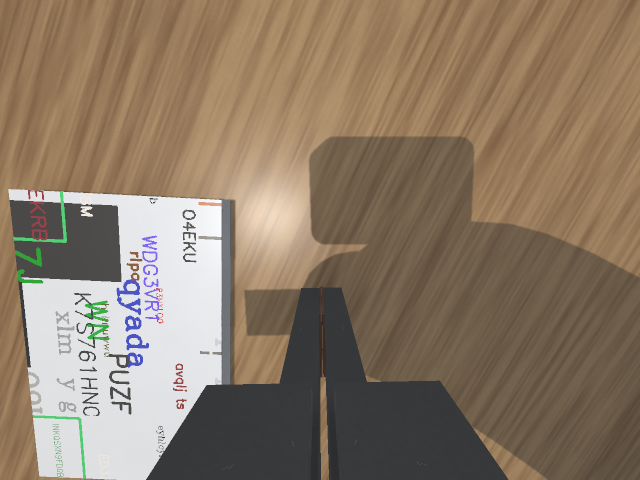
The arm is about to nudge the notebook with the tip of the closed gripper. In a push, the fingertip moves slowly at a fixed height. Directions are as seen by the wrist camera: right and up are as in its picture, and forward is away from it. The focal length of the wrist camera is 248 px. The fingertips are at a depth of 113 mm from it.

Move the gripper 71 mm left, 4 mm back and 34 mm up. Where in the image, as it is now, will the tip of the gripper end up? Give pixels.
[158, 237]

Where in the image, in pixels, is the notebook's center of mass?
[133, 341]

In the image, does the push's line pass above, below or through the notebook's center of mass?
Above it

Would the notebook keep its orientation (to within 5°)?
No

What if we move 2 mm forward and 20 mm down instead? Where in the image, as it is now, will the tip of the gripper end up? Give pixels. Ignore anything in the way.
[321, 353]

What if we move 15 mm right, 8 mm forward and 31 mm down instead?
[351, 369]

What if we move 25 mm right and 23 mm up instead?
[376, 261]
